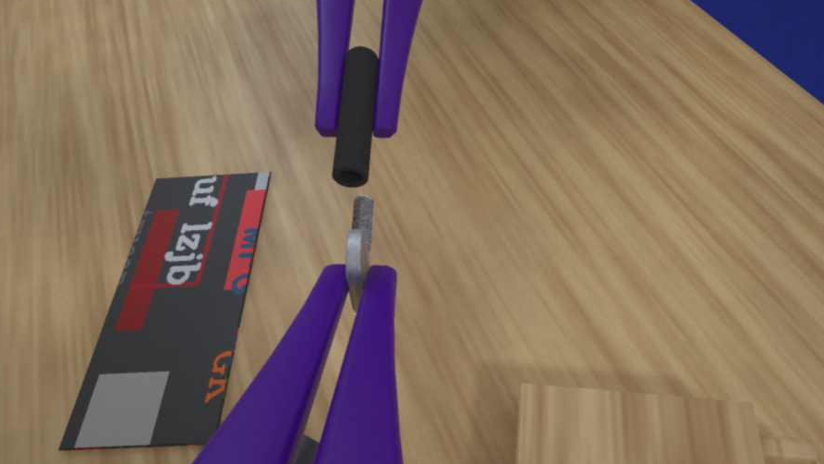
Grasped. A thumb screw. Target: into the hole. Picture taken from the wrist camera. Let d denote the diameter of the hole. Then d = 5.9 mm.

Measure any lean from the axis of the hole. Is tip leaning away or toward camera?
away
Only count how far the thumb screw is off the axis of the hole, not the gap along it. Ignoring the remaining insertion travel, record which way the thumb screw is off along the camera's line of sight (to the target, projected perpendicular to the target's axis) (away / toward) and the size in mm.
Toward, 3.4 mm
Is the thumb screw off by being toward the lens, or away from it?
Toward the lens, 3.4 mm.
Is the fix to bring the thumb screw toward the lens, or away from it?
Away from the lens, 3.4 mm.
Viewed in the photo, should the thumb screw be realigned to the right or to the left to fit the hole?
Left
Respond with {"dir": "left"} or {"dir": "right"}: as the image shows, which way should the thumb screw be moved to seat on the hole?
{"dir": "left"}
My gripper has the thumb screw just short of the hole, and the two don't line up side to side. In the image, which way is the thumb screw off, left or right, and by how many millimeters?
Right, 4.0 mm
